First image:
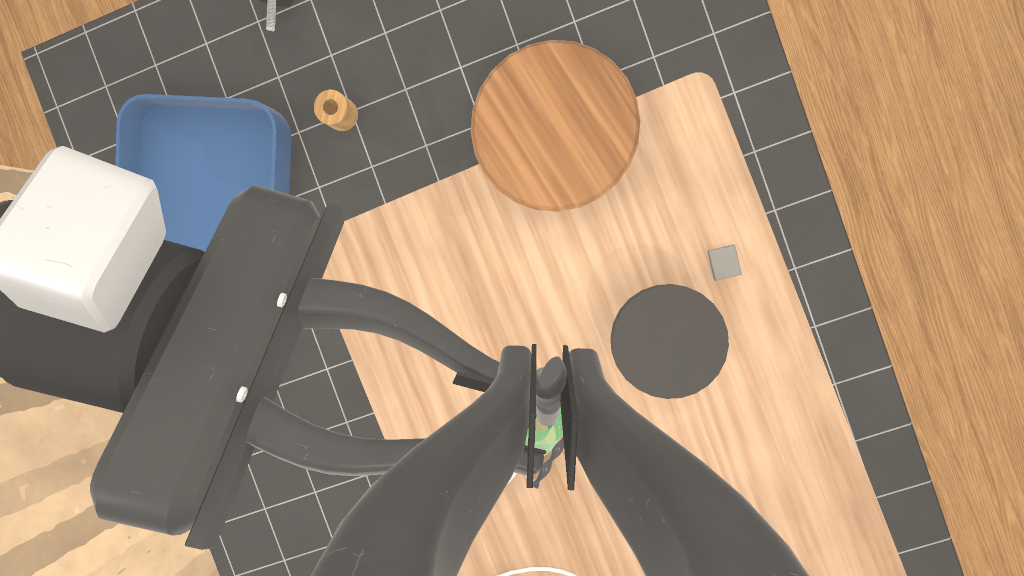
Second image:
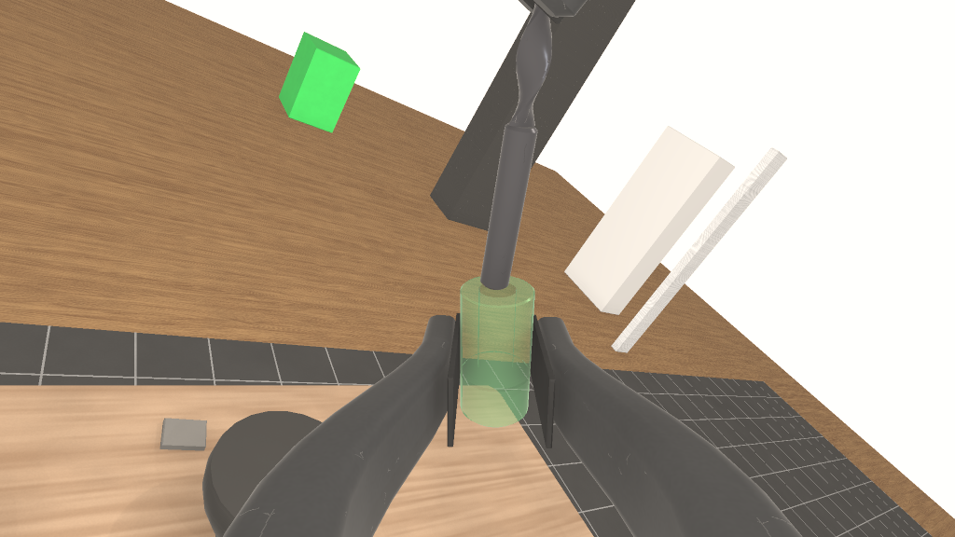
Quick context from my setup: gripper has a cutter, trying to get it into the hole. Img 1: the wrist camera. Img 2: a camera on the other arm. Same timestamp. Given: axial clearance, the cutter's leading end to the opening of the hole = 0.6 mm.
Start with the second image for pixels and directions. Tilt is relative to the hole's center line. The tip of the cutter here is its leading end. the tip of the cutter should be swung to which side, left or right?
right

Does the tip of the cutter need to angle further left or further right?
Further right

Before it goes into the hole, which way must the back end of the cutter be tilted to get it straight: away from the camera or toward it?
The back end must be tilted 4.3° away from the camera.

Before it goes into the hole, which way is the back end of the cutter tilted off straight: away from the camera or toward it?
The back end is tilted 4.3° toward the camera.

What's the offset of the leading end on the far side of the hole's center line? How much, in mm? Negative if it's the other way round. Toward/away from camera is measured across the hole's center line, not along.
1.6

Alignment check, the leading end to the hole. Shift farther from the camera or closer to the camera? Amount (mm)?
1.6 mm closer
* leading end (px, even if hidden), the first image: (547, 415)
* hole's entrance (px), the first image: (541, 417)
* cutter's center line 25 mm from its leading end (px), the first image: (547, 407)
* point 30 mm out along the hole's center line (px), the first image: (551, 396)
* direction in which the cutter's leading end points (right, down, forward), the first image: [0.05, 0.32, 0.95]
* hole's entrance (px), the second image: (497, 289)
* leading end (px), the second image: (494, 284)
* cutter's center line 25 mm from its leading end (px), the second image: (510, 188)
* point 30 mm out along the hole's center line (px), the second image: (501, 167)
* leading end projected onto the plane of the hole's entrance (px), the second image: (493, 286)
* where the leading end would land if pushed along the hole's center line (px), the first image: (547, 416)
